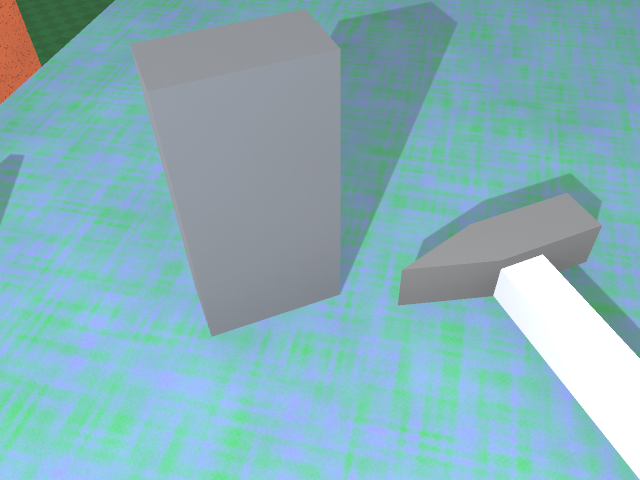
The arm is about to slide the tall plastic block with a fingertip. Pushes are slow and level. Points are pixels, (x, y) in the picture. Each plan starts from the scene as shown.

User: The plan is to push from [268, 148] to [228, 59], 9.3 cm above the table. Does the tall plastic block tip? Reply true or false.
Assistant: true

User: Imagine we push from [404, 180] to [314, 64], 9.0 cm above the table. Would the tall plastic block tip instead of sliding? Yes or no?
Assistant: Yes
